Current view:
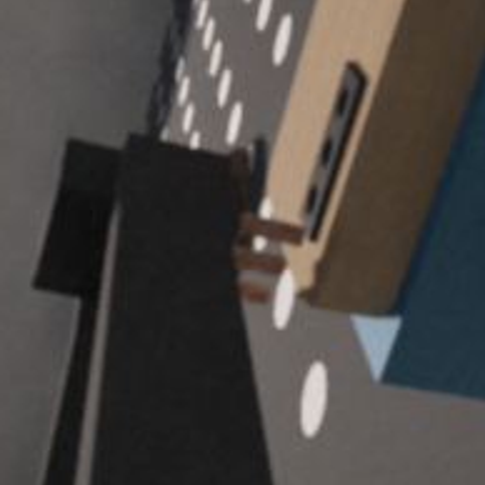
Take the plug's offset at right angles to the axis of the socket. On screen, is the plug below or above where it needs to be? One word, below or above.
below

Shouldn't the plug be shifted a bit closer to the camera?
Yes

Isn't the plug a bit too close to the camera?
No

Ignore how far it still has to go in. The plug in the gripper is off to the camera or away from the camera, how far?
Away from the camera, 2 mm.

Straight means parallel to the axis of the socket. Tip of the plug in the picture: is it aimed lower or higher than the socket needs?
lower

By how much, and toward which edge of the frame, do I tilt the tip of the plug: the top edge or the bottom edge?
2° toward the top edge

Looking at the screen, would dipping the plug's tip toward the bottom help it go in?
No
